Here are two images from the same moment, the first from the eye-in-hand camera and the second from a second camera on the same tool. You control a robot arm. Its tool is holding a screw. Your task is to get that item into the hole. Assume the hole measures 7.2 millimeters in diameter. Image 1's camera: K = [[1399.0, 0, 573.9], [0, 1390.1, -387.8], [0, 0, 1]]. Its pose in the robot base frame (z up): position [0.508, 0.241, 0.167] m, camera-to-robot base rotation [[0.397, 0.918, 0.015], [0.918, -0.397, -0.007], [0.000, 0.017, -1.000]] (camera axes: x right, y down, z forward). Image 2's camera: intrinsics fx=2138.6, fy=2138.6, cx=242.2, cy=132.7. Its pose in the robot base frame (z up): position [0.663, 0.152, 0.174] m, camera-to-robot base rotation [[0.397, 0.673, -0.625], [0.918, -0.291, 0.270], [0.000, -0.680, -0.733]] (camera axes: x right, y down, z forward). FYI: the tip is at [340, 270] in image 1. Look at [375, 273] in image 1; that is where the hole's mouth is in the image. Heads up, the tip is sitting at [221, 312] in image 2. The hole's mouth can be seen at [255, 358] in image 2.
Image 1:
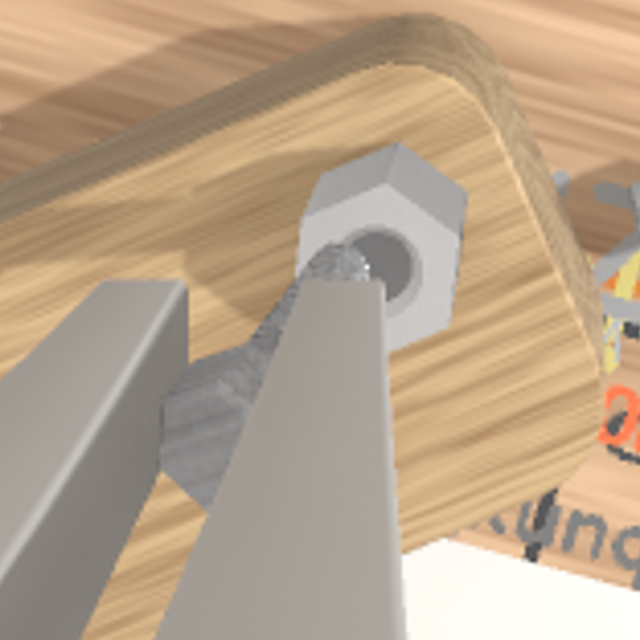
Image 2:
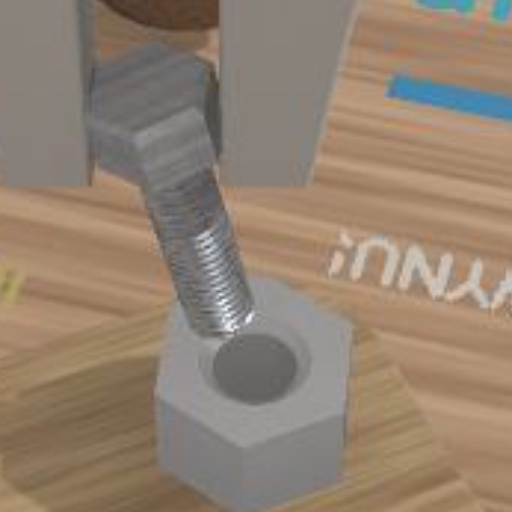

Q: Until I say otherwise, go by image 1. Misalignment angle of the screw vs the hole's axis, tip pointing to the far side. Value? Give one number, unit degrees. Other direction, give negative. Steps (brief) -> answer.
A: If it were straight, the screw would be seen about 28° from end-on
It's seen about 33° from end-on
Its back end leans 33 - 28 = 5° to the far side, so its tip points to the near side
So: -5
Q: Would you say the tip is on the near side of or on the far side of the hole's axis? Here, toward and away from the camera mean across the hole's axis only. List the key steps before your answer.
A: Image 1: tip at [340, 270], hole at [375, 273]
Image 2: tip at [221, 312], hole at [255, 358]
Let g be the gap along the axis, d the offset away from image 1's camera, and s the offset to the right in image 1
s ≈ -3.3 mm
In image 1 it looks 0.6 mm out along the axis: 0.46 g + 0.89 d + 0.02 s = 0.6
In image 2 it looks 3.8 mm out along the axis: 0.6 g - 0.77 d - 0.23 s = 3.8
Solving: g = 3.6 mm, d = -1.1 mm
So: Near side
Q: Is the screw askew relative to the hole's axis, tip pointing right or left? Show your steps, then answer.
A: Tip at [340, 270]
20 mm back along its center line: [254, 389]
If it were straight, that would be at [300, 388]
The difference has a component of 43.2 px left
At about 12.08 px/mm, that's 43.2 / 12.08 = 3.6 mm
Its back end leans asin(3.6 / 20) = 10° that way, so its tip points right
So: Right
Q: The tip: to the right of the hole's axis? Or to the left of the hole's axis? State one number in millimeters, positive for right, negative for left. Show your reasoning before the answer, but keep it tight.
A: Tip at [340, 270], hole at [375, 273]
Gap along the axis ≈ 3.6 mm
Pushed straight in, it lands at [346, 252]
Its miss has a component of 33.6 px left
Scale that way ≈ 10.04 px/mm
Offset = 33.6 / 10.04 = 3.3 mm
So: -3.3
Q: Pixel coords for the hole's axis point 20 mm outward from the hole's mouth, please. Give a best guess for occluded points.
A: [342, 387]
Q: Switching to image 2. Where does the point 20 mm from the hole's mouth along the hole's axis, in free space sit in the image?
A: [256, 202]
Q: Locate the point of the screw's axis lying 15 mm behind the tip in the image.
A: [183, 198]
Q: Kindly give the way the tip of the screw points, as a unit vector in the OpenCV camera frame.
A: [0.19, 0.66, 0.73]
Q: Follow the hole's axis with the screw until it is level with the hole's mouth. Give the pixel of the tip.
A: [221, 339]
